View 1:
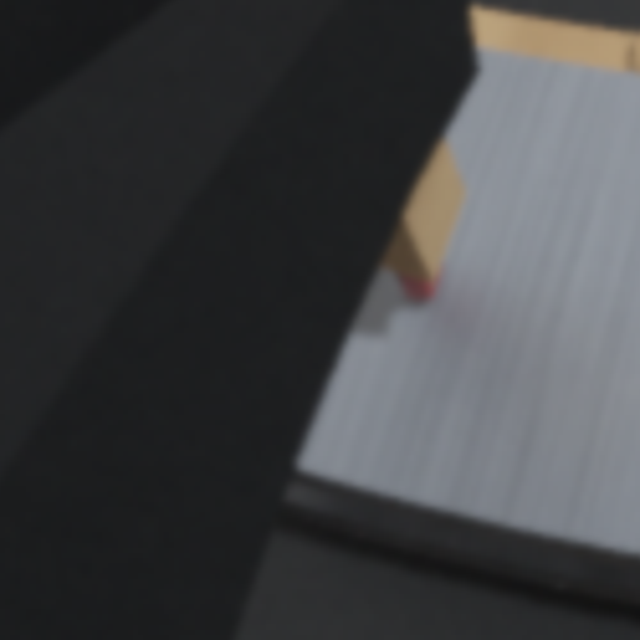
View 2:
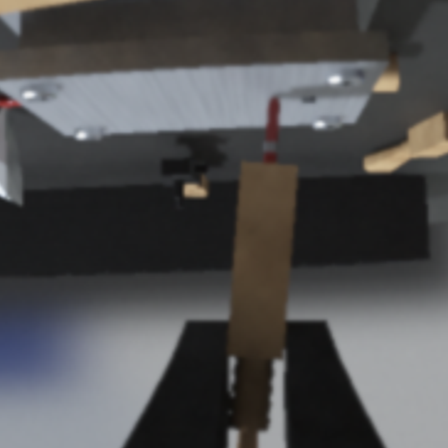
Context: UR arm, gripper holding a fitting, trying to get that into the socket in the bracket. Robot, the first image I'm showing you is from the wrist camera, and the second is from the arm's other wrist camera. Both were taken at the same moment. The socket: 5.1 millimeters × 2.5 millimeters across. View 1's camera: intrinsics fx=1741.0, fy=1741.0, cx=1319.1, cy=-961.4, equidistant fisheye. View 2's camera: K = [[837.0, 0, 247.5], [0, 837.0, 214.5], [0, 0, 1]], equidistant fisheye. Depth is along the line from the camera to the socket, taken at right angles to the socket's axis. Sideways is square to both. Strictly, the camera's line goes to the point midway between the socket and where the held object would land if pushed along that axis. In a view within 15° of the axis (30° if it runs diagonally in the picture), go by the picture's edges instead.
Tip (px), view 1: (429, 285)
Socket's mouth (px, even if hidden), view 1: (385, 238)
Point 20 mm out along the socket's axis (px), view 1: (299, 101)
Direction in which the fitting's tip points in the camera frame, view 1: [-0.15, 0.93, 0.35]
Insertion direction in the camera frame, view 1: [-0.03, 0.93, 0.35]
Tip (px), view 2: (274, 99)
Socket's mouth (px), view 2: (309, 99)
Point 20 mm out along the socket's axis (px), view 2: (315, 227)
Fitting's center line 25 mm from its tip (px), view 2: (262, 264)
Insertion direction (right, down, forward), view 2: [-0.04, -1.00, 0.07]
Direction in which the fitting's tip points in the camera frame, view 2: [0.08, -0.99, 0.07]
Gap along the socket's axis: 1 mm
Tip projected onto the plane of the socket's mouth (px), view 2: (274, 96)
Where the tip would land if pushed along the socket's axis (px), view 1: (431, 289)

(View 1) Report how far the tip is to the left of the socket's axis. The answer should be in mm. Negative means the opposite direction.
-1

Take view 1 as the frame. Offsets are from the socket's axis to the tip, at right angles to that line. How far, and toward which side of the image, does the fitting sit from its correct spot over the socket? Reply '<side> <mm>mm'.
right 1mm

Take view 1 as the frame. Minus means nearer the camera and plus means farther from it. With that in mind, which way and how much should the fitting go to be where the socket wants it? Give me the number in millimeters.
+7 mm

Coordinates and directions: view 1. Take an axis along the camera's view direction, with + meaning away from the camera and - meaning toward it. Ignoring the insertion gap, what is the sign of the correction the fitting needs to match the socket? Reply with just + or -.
+

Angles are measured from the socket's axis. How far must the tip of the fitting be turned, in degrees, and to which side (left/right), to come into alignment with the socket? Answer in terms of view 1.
5 degrees, right

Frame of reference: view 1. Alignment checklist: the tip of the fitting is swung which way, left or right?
left

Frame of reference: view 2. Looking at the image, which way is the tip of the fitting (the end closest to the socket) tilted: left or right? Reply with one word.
right

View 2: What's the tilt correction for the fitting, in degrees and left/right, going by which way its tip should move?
7° left
